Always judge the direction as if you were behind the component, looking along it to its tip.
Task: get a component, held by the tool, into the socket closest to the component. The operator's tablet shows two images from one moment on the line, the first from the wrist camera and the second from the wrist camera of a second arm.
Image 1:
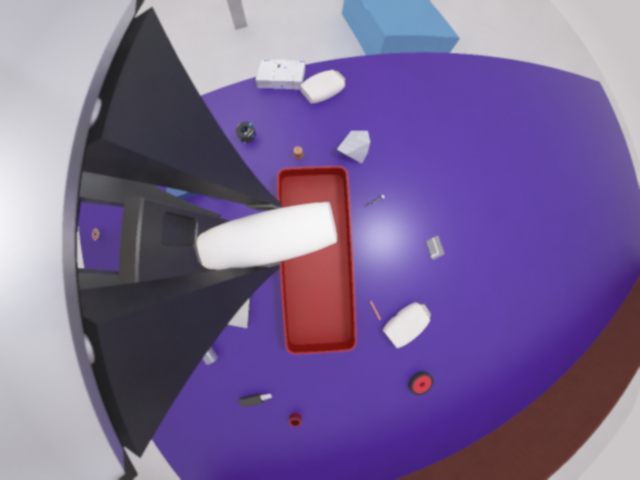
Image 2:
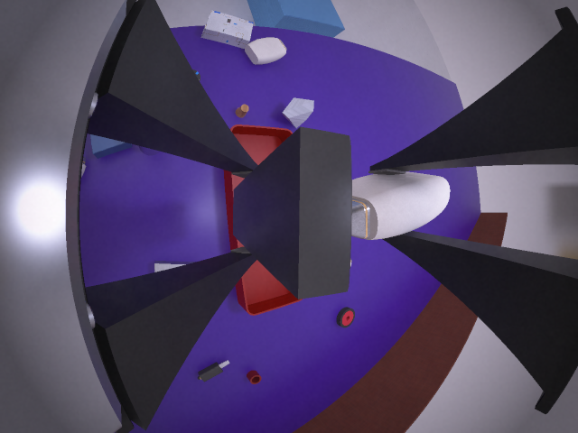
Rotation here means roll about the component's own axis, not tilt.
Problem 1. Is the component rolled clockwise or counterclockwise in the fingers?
counterclockwise
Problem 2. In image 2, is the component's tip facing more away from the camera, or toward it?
toward
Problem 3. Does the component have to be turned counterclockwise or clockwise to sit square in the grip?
clockwise
